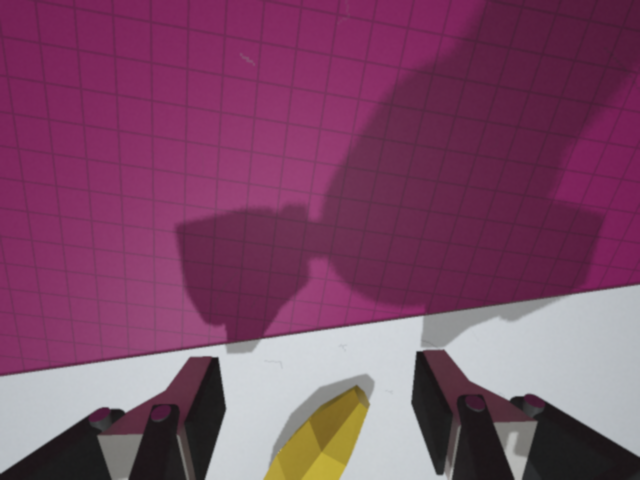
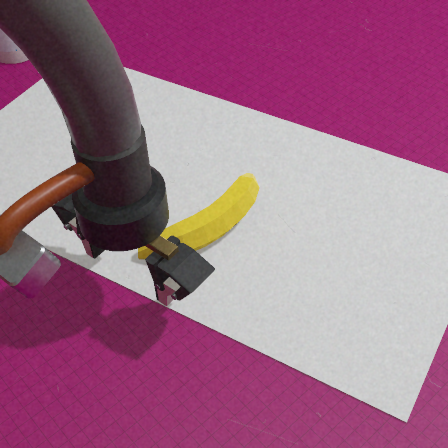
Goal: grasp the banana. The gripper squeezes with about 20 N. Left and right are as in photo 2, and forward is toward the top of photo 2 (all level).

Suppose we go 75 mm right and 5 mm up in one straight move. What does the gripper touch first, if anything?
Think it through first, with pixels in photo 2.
Path of the gripper's tip: (135, 269) to (233, 263)
Height above the table: 16 mm to 21 mm
After 33 mm, a finger hits the banana at (155, 239).
Answer: The banana
